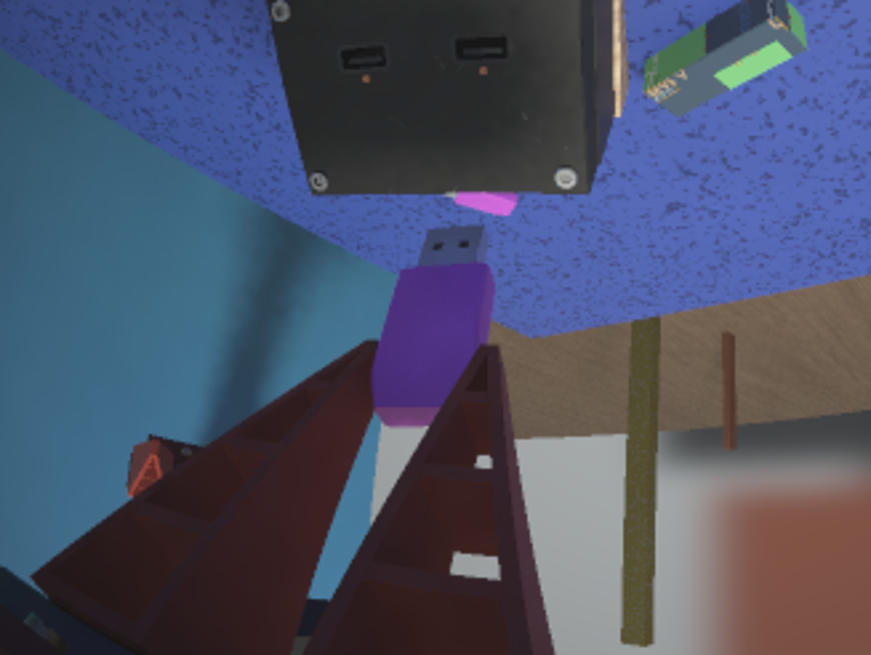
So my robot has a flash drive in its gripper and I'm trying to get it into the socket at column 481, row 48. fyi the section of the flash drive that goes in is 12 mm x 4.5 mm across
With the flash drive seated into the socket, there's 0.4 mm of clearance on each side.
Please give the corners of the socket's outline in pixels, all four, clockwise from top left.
[454, 39], [506, 36], [508, 58], [456, 60]

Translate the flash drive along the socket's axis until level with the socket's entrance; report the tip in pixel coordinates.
[503, 156]

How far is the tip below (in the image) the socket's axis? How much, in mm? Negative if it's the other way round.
27.9

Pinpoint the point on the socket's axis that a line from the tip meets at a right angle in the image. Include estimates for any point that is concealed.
[422, 102]

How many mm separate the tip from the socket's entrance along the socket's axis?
35.5 mm

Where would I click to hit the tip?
[458, 234]

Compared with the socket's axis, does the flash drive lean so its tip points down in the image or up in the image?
up

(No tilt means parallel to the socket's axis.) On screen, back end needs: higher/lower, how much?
Higher, 9°

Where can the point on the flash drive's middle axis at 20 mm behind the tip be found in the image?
[440, 310]

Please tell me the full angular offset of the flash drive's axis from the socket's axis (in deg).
11
